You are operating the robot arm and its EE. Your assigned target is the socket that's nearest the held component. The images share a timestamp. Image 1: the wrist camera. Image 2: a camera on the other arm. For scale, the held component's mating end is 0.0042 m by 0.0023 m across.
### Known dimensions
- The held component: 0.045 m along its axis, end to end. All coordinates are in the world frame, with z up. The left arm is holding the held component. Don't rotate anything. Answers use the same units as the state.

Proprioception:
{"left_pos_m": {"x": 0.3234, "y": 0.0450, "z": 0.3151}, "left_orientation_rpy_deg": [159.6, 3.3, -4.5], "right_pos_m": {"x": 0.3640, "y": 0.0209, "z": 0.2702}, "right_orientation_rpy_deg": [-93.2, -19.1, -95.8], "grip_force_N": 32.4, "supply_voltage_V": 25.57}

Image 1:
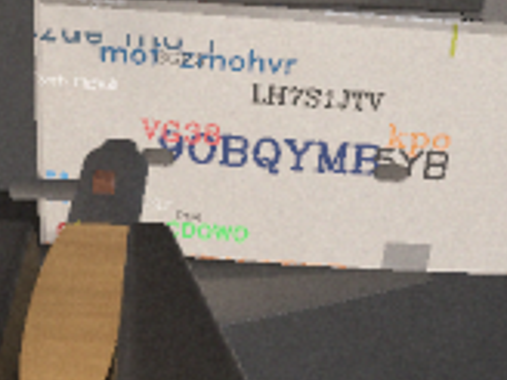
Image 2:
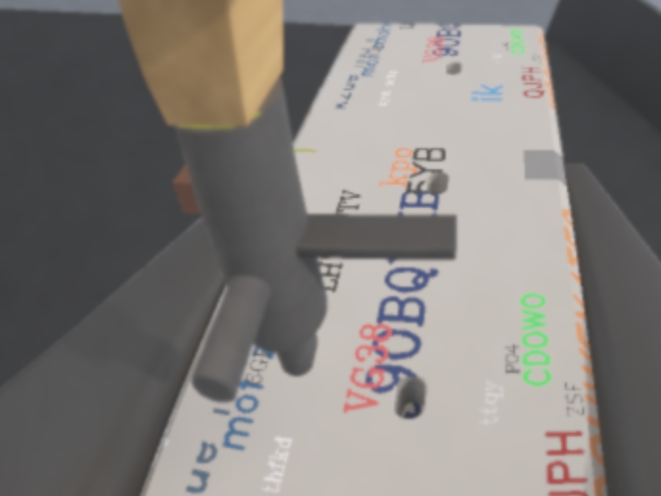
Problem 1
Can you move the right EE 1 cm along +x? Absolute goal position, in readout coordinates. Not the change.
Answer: {"x": 0.3740, "y": 0.0209, "z": 0.2702}
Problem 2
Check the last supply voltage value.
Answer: 25.57 V
